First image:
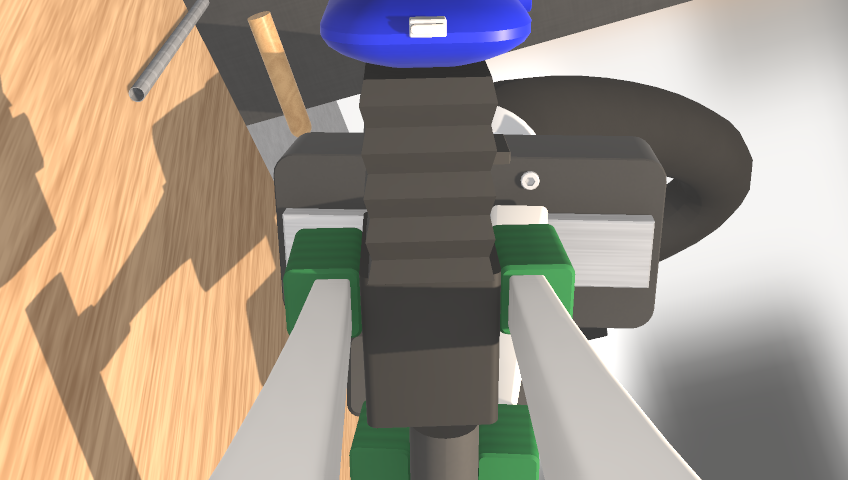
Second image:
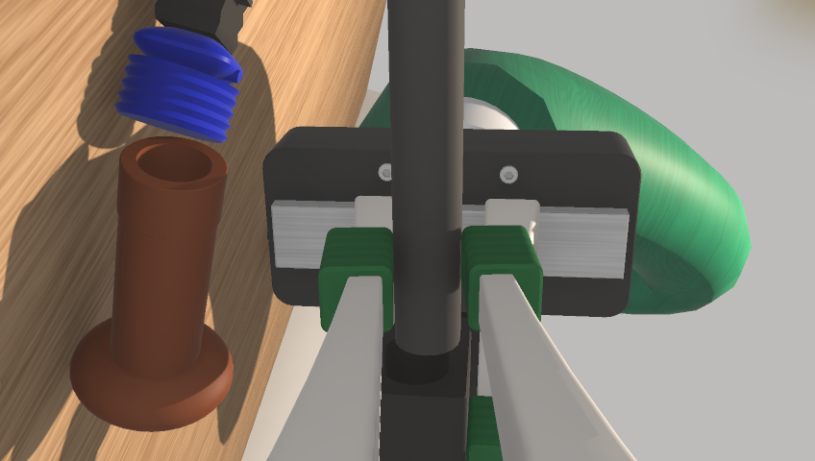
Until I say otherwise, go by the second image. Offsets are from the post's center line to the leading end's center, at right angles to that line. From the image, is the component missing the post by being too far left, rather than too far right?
Yes
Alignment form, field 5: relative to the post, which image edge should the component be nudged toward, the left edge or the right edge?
Right edge
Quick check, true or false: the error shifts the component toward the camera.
False
